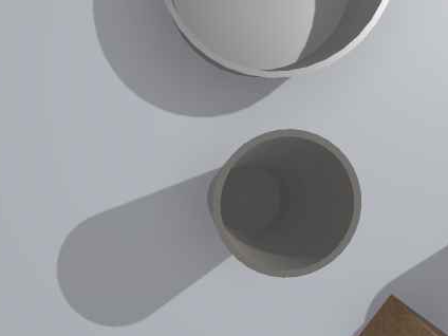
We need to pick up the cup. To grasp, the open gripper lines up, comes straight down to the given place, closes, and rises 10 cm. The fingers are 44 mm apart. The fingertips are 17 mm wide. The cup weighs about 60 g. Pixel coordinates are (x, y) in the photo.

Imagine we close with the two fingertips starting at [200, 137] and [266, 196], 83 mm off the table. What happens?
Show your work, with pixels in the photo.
Way in: clear.
The fingers overlap it by 11 mm from their tips.
Width at the pads: 6 mm
Once gripped, the pads press on it head-on.
Weight: about 60 g
Center of mass: [262, 200], 32 mm horizontally from the middle of where it's gripped
The pads can hold that.
Answer: It's held firmly, and lifts cleanly.
